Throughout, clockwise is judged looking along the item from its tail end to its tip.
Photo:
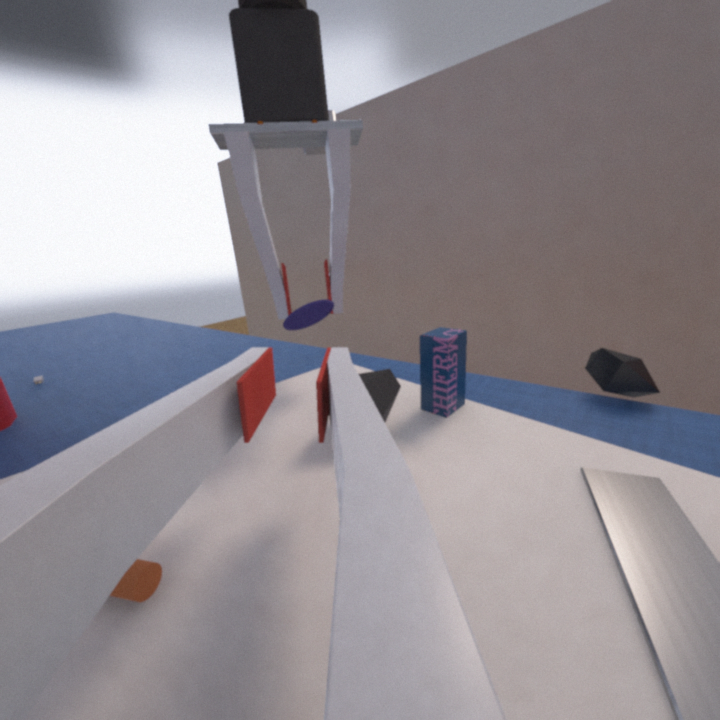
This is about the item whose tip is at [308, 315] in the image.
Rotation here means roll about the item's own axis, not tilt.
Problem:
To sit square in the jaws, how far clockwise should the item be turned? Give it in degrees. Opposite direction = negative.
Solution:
-20

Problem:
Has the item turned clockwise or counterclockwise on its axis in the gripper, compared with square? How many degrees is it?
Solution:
Clockwise, 20 degrees
